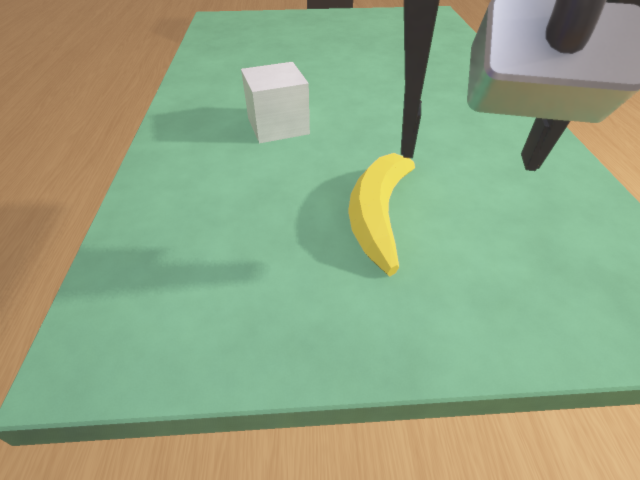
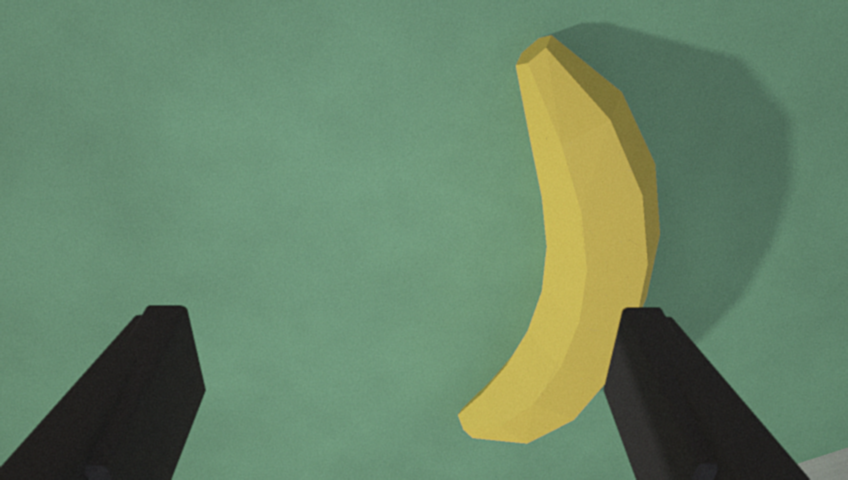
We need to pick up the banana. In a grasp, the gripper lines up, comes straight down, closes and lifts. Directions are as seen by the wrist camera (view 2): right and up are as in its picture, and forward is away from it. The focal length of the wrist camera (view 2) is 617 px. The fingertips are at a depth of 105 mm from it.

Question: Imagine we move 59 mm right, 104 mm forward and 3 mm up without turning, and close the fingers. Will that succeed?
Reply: Yes

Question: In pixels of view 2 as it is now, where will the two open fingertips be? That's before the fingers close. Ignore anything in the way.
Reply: (486, 287) and (692, 288)

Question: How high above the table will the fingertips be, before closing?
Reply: 11 mm

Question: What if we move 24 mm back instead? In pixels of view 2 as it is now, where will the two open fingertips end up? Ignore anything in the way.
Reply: (130, 382) and (665, 382)

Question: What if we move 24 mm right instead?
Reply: (342, 349) and (753, 350)

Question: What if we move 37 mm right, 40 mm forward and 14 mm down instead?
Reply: (417, 377) and (714, 377)

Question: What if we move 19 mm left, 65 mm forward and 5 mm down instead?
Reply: (215, 326) and (471, 327)

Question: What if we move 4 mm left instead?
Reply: (171, 349) and (585, 350)

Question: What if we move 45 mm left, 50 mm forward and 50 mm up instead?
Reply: (92, 112) and (374, 116)

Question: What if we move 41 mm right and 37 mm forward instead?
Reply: (439, 320) and (741, 321)
